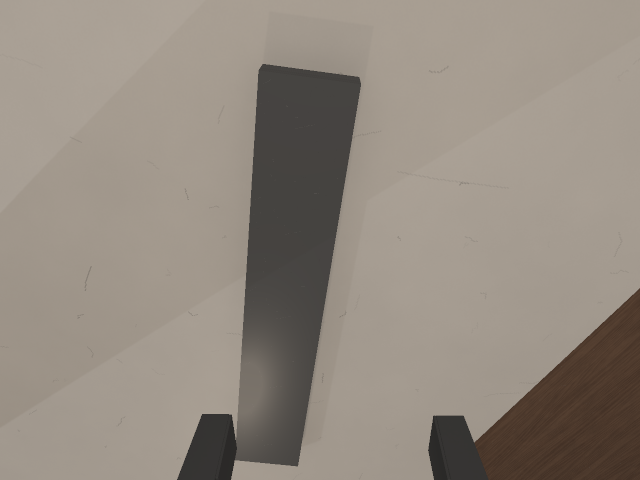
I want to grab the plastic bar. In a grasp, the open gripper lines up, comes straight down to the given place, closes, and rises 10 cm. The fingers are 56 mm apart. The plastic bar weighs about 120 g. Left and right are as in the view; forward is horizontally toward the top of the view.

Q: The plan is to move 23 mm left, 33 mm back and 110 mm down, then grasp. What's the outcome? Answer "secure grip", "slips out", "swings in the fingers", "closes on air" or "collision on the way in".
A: secure grip
